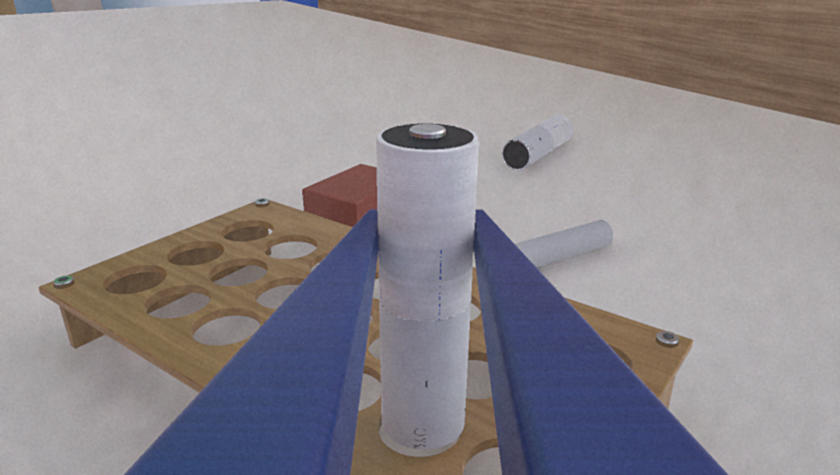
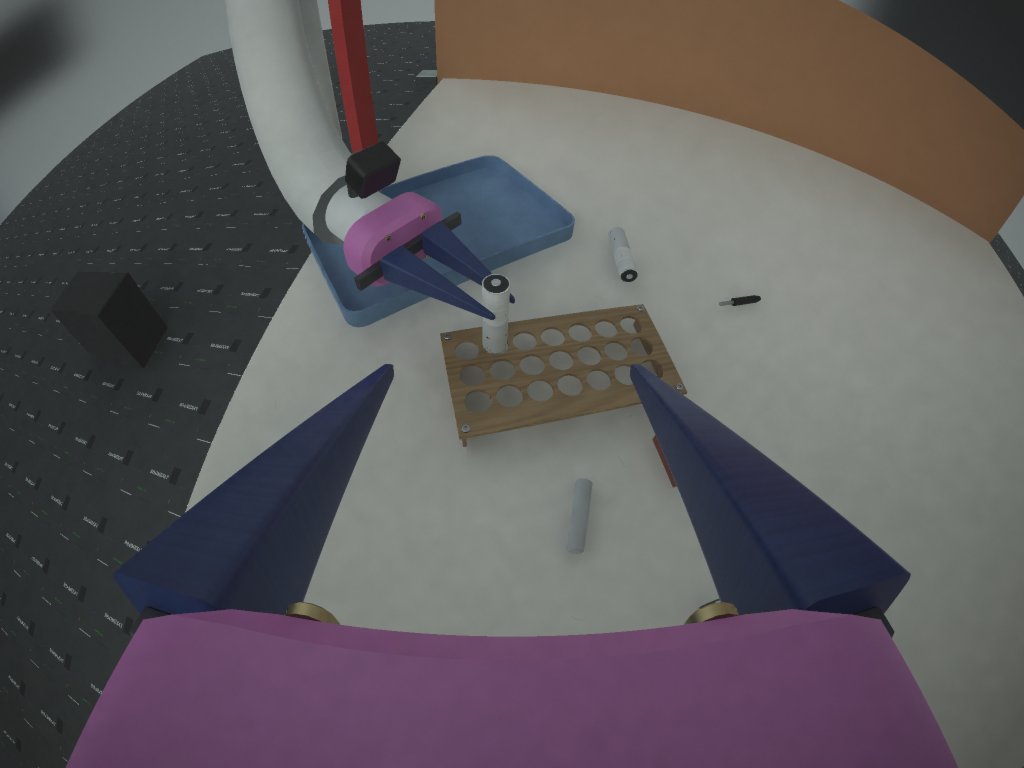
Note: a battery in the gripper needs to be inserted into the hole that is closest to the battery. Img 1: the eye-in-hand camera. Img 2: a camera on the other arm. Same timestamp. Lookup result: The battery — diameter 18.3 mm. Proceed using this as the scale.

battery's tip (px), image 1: [423, 421]
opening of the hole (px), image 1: [420, 425]
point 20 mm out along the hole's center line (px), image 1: [419, 351]
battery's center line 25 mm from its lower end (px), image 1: [424, 325]
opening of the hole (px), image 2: [496, 345]
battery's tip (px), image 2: [494, 343]
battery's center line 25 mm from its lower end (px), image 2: [495, 322]
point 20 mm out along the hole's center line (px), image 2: [496, 328]
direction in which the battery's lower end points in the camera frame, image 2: [-0.04, 0.52, 0.85]
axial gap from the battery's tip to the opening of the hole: 1.9 mm
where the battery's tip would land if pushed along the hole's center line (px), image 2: [494, 345]
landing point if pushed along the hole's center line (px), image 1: [423, 427]
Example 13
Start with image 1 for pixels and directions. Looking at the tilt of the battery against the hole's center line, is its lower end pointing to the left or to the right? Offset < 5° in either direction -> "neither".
neither
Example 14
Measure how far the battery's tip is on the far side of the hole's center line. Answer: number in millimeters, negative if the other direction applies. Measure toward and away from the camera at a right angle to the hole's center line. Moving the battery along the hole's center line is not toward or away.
-0.8
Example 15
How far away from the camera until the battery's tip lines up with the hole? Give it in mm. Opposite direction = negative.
0.8
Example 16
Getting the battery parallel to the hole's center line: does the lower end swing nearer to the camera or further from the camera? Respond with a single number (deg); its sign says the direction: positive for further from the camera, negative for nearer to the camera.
1
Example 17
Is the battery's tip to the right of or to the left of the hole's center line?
right
